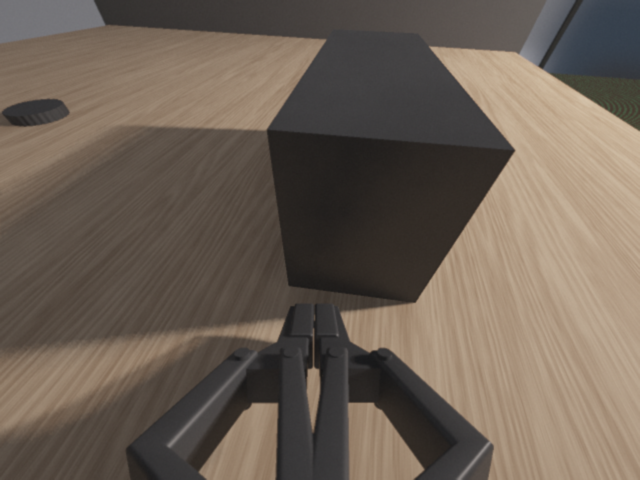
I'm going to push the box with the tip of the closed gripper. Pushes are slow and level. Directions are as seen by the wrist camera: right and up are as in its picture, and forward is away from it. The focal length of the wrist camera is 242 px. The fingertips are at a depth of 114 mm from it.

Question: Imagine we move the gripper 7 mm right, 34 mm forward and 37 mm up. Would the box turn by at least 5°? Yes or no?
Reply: No

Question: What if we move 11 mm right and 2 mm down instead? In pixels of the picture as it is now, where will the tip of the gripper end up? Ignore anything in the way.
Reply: (336, 322)
